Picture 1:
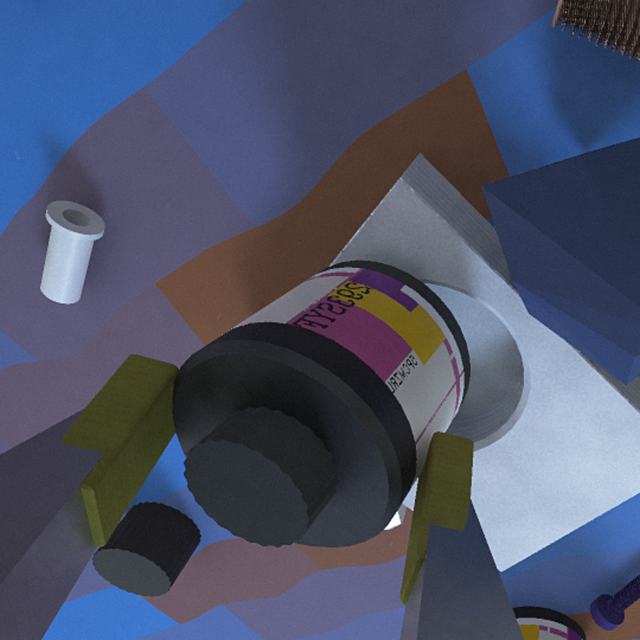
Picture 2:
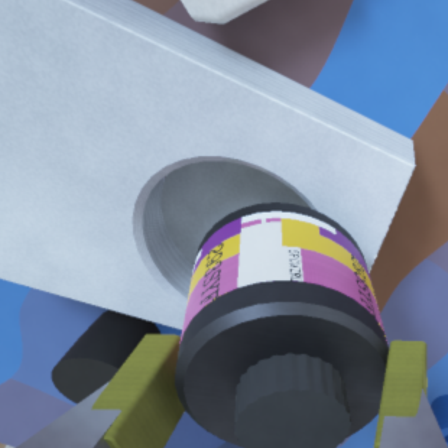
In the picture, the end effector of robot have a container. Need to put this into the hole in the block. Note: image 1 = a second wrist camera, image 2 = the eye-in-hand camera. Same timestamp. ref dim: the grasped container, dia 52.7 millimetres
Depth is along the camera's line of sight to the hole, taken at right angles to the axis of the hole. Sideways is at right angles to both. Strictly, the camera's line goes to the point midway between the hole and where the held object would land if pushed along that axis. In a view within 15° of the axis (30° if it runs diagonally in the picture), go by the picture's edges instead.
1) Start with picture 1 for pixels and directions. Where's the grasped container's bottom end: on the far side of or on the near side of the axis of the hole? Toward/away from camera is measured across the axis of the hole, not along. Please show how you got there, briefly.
Picture 1: leading end at (382, 353), hole at (427, 377)
Picture 2: leading end at (286, 278), hole at (240, 255)
Let g be the gap along the axis, d the offset away from picture 1's camera, and s the offset to the right in picture 1
s ≈ -14.4 mm
In picture 1 it looks -2.1 mm out along the axis: 0.58 g + 0.82 d + 0.06 s = -2.1
In picture 2 it looks 0.3 mm out along the axis: 0.55 g - 0.74 d + 0.38 s = 0.3
Solving: g = 4.3 mm, d = -4.6 mm
Answer: near side

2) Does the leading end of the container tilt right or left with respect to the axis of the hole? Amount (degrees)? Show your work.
Leading end at (382, 353)
50 mm back along its center line: (287, 453)
If it were straight, that would be at (324, 472)
The difference has a component of 42.0 px left
At about 4.87 px/mm, that's 42.0 / 4.87 = 8.6 mm
Its rear end leans asin(8.6 / 50) = 10° that way, so its leading end points right
Answer: right, 10°

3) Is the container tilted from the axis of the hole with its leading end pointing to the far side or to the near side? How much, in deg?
far side, 1°
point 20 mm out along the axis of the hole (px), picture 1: (413, 418)
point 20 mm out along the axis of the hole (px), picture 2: (225, 290)
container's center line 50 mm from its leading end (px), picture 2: (292, 385)
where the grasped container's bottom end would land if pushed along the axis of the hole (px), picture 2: (288, 271)
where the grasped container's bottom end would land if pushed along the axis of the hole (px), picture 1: (386, 345)
